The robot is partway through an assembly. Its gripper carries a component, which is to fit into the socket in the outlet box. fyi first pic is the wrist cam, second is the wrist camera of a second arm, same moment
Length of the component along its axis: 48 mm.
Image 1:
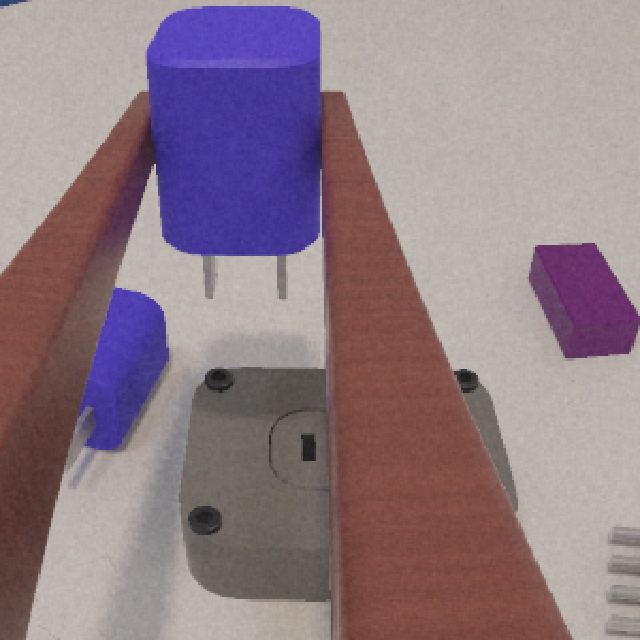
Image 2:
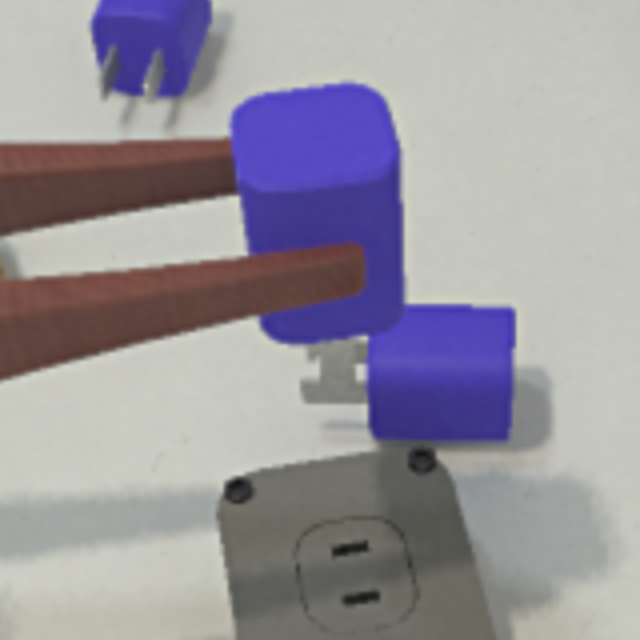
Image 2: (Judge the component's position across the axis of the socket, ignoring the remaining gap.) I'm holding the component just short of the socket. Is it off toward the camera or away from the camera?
It's off away from the camera.

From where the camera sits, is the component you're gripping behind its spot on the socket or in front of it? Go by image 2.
Behind

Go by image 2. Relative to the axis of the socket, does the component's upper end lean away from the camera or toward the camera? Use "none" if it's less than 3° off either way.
none

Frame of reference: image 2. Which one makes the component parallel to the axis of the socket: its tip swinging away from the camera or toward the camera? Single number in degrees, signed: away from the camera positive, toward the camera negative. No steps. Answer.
+2.0

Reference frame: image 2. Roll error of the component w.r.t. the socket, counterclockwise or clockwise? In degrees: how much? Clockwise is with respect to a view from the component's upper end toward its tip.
Clockwise, 1.0°

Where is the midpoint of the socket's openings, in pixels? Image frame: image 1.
(339, 447)

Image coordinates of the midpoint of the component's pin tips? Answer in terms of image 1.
(247, 289)

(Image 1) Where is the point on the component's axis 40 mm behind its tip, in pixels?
(238, 81)

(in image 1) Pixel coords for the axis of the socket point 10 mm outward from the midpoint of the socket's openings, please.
(342, 415)

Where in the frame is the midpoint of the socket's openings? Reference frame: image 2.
(355, 573)

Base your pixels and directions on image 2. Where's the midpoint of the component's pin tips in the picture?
(333, 361)

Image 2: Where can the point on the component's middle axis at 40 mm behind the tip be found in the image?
(317, 176)

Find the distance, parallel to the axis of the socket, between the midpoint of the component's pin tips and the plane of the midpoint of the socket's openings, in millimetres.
41.0 mm

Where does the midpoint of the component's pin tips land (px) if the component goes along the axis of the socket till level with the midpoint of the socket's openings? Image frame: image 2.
(345, 502)

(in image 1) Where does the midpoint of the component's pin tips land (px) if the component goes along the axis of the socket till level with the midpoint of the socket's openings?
(248, 442)

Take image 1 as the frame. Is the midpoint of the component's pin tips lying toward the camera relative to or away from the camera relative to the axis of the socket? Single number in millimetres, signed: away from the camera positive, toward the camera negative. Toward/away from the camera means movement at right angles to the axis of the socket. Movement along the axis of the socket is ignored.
+0.5
